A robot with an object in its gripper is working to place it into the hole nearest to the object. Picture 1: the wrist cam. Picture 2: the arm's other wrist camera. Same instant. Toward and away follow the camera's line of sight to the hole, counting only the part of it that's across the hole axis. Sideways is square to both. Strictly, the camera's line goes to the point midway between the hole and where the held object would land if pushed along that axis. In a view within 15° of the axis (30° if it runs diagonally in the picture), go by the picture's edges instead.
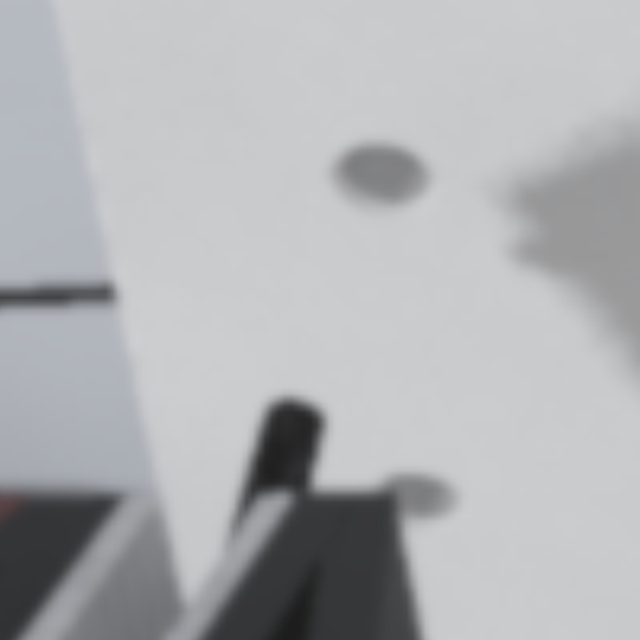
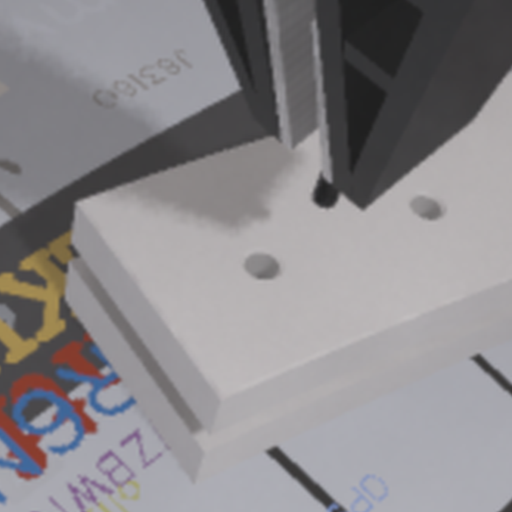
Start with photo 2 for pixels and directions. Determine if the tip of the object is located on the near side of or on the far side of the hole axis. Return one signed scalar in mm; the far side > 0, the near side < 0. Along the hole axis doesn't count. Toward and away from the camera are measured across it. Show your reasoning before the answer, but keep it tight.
Photo 2: leading end at (323, 199), hole at (262, 263)
Photo 1: leading end at (296, 416), hole at (385, 181)
Let g be the gap along the axis, d the offset away from photo 2's camera, and s the offset to the right in photo 2
s ≈ 4.1 mm
In photo 2 it looks 8.9 mm out along the axis: 0.66 g + 0.75 d - 0.02 s = 8.9
In photo 1 it looks -1.2 mm across the axis (right is positive): 0.83 d - 0.56 s = -1.2
Solving: g = 12.1 mm, d = 1.3 mm
Answer: 1.3
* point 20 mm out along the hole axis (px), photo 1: (298, 506)
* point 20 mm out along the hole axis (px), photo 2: (302, 146)
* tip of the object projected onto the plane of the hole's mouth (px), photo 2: (298, 265)
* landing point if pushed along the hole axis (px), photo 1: (347, 229)

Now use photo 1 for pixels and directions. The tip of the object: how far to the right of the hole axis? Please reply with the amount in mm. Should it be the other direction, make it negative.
-1.1

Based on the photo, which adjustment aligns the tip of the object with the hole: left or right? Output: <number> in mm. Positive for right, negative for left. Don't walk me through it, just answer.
1.1
